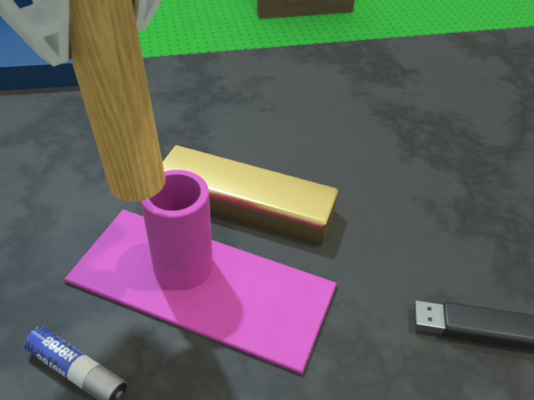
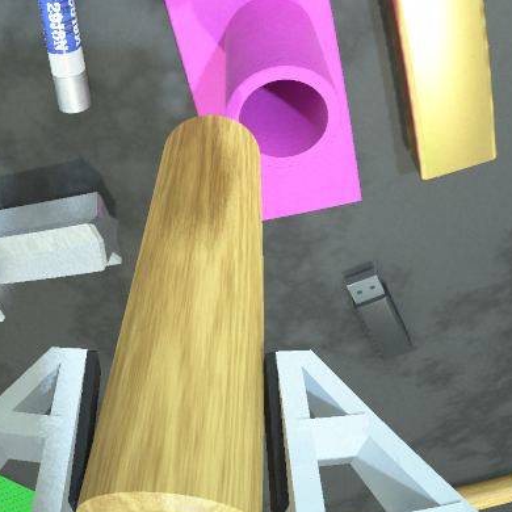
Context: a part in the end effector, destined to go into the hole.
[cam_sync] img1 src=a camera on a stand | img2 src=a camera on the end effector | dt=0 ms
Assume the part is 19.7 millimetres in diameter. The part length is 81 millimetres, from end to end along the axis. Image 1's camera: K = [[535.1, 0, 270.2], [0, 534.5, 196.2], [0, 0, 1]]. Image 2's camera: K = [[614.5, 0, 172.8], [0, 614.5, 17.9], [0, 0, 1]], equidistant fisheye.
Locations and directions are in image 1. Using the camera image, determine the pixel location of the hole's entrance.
(174, 191)
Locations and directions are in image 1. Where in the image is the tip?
(138, 184)
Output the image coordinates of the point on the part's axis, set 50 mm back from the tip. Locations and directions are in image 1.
(108, 61)
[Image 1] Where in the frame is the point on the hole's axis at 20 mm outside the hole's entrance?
(169, 153)
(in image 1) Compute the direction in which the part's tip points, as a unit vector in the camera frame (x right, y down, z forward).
[0.00, 0.70, 0.71]
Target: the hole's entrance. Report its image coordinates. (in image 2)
(283, 119)
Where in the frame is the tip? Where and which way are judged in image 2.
(212, 153)
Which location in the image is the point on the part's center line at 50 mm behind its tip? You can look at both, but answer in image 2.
(191, 339)
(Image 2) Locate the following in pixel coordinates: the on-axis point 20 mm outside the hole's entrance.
(291, 169)
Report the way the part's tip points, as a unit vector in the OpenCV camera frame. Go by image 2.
[0.11, -0.33, 0.94]
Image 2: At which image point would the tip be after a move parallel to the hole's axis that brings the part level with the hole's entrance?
(213, 116)
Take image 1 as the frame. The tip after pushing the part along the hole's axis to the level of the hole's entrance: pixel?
(143, 214)
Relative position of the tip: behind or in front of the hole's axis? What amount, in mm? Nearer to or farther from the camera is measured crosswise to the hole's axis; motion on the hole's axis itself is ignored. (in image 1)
In front, 10 mm
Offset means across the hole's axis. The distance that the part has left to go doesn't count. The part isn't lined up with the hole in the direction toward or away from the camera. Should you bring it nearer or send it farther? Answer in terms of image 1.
Farther
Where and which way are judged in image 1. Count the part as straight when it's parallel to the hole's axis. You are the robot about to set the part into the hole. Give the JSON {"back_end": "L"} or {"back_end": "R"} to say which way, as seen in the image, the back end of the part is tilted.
{"back_end": "L"}
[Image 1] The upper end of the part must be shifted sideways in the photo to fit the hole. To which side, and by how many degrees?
Right, 2.3°
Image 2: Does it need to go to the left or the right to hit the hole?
right
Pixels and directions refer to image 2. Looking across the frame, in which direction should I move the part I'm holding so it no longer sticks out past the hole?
To the right.
